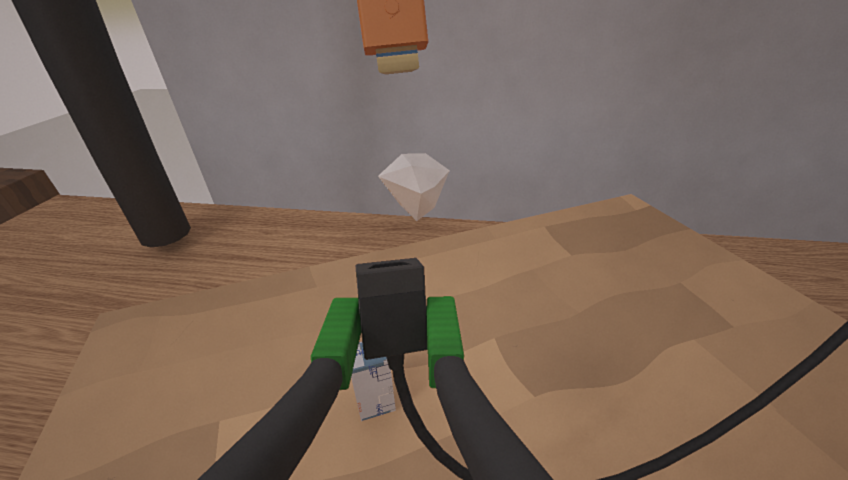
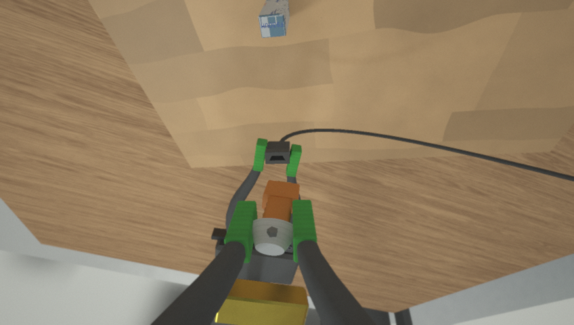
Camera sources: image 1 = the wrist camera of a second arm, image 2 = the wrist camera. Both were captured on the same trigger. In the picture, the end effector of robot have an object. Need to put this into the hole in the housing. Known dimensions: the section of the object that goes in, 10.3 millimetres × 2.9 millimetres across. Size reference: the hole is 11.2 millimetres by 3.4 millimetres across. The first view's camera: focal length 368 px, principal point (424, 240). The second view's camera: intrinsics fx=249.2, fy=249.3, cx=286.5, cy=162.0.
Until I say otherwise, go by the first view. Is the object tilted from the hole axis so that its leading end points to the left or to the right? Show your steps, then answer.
Leading end at (399, 72)
10 mm back along its center line: (393, 28)
If it were straight, that would be at (396, 28)
The difference has a component of 2.9 px to the left
At about 4.02 px/mm, that's 2.9 / 4.02 = 0.7 mm
Its rear end leans asin(0.7 / 10) = 4° that way, so its leading end points to the right
Answer: right
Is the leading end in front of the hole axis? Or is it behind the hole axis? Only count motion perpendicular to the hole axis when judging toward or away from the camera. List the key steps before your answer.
The first view: leading end at (399, 72), hole at (388, 264)
The second view: leading end at (284, 183), hole at (277, 158)
Let g be the gap along the axis, d the offset away from the first view's camera, and s the offset to the right in the first view
s ≈ 5.8 mm
In the first view it looks 48.7 mm out along the axis: 0.96 g + 0.27 d - 0.01 s = 48.7
In the second view it looks 12.6 mm out along the axis: 0.38 g - 0.92 d - 0.03 s = 12.6
Solving: g = 49.0 mm, d = 6.4 mm
Answer: behind
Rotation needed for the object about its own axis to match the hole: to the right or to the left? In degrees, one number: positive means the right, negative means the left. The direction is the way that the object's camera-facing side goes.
7
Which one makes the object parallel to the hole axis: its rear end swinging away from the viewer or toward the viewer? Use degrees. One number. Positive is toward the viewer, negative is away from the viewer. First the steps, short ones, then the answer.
Leading end at (399, 72)
10 mm back along its center line: (393, 28)
If it were straight, that would be at (396, 28)
The difference has a component of 0.2 px toward the viewer
At about 1.39 px/mm, that's 0.2 / 1.39 = 0.1 mm
Its rear end leans asin(0.1 / 10) = 1° that way, so its leading end points away from the viewer
Answer: -1
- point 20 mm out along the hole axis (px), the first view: (383, 189)
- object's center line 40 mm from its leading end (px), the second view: (272, 235)
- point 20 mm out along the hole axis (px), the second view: (275, 170)
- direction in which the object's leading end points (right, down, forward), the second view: [0.10, -0.39, 0.91]
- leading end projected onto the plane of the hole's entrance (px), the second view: (286, 150)
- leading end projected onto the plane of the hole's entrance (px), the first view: (409, 257)
